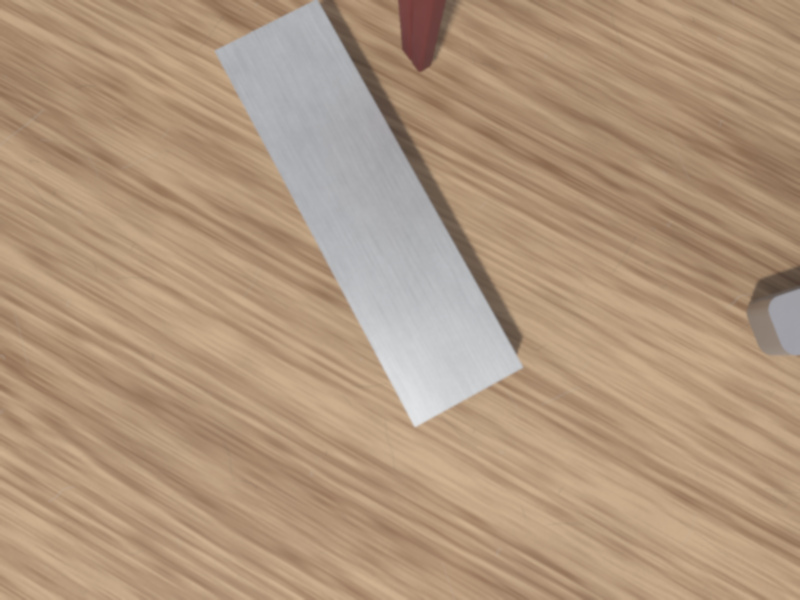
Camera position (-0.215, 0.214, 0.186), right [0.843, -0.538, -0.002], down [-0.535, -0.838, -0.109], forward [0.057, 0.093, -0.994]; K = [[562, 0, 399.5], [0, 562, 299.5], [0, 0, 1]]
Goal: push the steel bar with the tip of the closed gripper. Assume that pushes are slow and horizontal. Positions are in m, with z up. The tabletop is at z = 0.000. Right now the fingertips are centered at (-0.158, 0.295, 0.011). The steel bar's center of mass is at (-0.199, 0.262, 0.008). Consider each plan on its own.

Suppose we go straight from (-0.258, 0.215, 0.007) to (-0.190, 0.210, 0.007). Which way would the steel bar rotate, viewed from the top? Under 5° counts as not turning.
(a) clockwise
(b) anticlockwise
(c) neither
b

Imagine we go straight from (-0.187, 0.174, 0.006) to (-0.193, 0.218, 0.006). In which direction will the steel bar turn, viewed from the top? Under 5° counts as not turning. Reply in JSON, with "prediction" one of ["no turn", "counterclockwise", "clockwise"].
{"prediction": "no turn"}

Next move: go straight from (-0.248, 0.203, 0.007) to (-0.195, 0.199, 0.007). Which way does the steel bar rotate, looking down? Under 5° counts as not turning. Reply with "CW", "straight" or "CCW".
CCW

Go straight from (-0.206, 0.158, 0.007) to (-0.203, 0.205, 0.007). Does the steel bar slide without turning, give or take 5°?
Yes

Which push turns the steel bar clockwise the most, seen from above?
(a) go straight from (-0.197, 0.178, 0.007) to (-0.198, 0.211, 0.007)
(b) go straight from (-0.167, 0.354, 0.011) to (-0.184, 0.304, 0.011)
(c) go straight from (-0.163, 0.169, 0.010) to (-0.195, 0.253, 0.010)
(c)

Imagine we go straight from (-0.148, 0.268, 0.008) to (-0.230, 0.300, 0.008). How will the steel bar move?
It slides, and turns counterclockwise by about 40° (seen from above).

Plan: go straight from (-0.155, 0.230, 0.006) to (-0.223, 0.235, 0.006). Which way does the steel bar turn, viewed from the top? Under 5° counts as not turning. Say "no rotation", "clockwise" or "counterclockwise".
clockwise

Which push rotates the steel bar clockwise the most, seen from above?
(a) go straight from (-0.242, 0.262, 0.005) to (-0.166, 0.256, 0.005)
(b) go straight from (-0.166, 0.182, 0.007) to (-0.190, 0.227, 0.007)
(b)

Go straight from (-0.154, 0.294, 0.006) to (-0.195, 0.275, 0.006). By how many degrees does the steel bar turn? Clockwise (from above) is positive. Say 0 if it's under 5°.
-11

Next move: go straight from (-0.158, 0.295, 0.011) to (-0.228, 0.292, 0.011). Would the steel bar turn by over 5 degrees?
Yes

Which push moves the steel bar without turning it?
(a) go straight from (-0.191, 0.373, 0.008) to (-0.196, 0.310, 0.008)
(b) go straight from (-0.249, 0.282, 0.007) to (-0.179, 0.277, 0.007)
(a)
